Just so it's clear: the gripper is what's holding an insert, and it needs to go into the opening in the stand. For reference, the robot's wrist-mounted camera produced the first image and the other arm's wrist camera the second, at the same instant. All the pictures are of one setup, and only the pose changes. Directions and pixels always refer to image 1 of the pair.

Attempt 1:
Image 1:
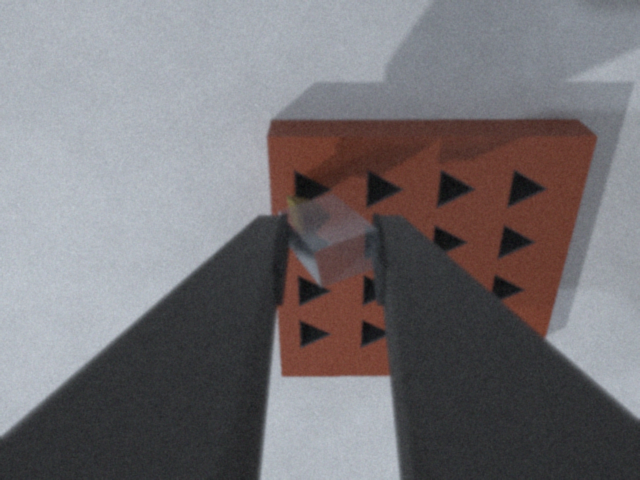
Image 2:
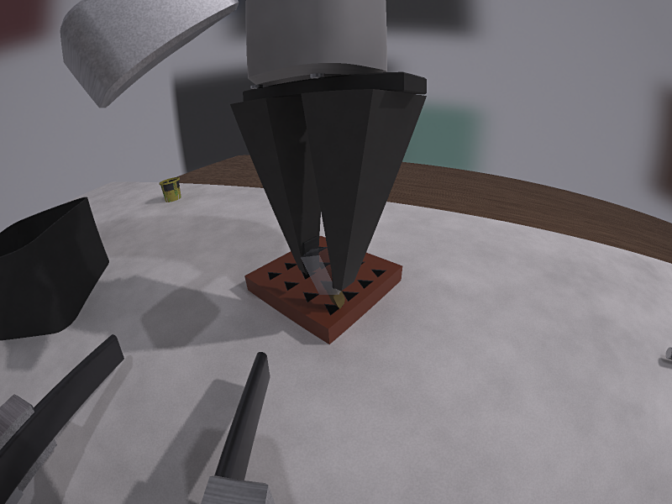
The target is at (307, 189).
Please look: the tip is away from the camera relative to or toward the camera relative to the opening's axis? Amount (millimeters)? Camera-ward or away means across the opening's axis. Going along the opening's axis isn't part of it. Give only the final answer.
away, 3.2 mm
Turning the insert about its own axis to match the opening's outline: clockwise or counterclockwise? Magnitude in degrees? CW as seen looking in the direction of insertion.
clockwise, 10 deg
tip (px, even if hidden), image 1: (295, 203)
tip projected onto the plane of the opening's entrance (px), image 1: (295, 201)

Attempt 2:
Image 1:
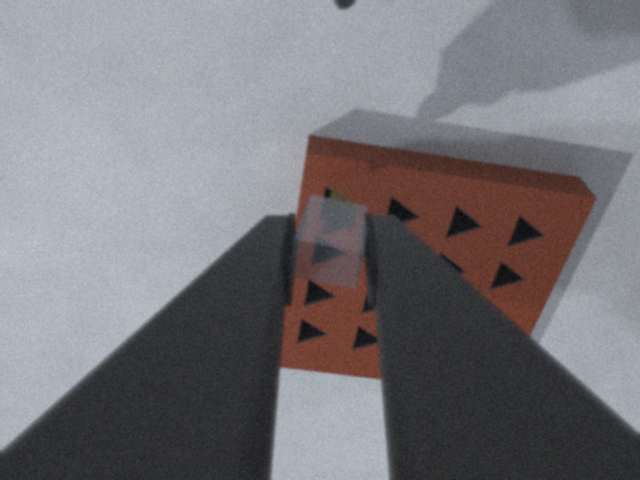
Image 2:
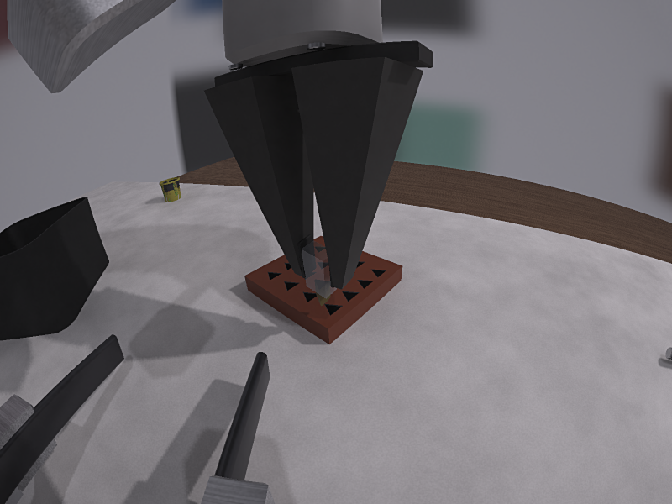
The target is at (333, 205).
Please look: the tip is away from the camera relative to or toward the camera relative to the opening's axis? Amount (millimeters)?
toward, 6.2 mm
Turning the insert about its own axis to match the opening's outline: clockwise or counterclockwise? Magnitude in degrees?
0 deg
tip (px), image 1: (340, 199)
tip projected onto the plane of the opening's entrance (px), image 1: (339, 183)
